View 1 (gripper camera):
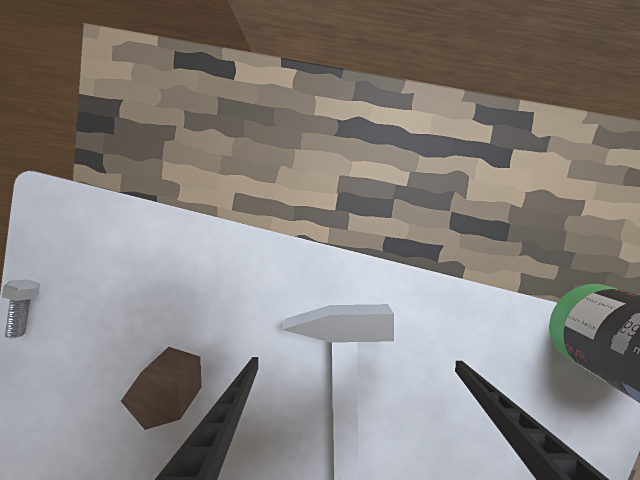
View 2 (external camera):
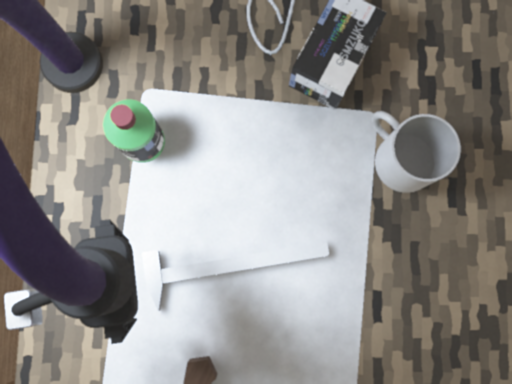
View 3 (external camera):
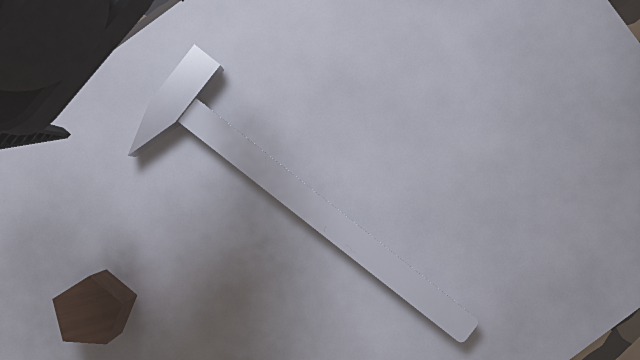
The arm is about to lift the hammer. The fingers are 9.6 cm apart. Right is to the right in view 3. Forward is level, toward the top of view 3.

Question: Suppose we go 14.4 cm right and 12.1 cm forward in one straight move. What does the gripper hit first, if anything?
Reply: The bottle
